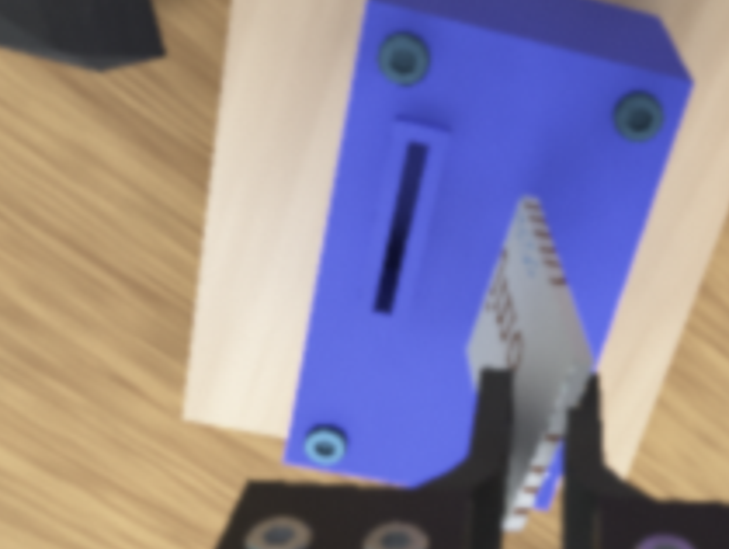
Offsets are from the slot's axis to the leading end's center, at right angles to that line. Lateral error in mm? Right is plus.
13 mm
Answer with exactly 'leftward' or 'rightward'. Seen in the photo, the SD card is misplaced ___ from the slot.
rightward
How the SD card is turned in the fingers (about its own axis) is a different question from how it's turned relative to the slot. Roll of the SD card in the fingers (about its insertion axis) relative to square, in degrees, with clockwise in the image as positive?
16.3°
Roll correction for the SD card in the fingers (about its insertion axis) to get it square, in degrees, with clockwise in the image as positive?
-16.3°
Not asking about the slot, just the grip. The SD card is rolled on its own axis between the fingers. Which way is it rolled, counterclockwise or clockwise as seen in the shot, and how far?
Clockwise, 16.3°
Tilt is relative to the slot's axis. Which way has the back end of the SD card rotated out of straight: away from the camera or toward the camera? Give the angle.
Away from the camera, 5.4°
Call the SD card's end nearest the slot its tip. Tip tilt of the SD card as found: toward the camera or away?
As found, the tip is tilted 5.4° toward the camera.
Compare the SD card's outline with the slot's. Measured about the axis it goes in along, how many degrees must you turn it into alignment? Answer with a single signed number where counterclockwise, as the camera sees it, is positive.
+3.0 degrees
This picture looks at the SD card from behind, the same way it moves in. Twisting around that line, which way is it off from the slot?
Clockwise.
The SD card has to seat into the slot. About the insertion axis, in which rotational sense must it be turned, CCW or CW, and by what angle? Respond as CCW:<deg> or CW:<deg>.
CCW:3.0
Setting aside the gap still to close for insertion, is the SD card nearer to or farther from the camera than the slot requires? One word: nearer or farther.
farther
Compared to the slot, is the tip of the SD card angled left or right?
Left.
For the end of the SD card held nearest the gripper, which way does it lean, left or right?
right
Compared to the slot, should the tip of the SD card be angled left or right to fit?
Right.
